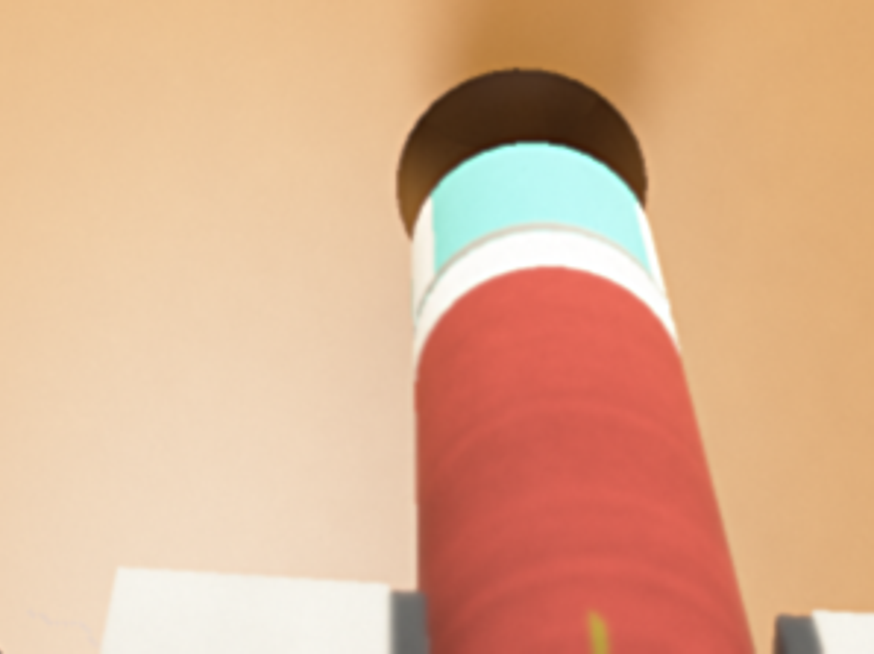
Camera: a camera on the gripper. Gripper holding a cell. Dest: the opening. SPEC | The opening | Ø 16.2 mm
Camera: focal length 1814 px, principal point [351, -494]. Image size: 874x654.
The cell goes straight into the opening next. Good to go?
Yes. It's lined up and straight, so slide it straight in.
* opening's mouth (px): [521, 186]
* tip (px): [531, 253]
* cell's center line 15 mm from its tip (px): [552, 414]
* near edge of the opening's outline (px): [505, 69]
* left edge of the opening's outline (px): [396, 201]
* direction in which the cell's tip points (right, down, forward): [0.02, -0.15, 0.99]
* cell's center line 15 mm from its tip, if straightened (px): [553, 414]
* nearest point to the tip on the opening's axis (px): [530, 256]
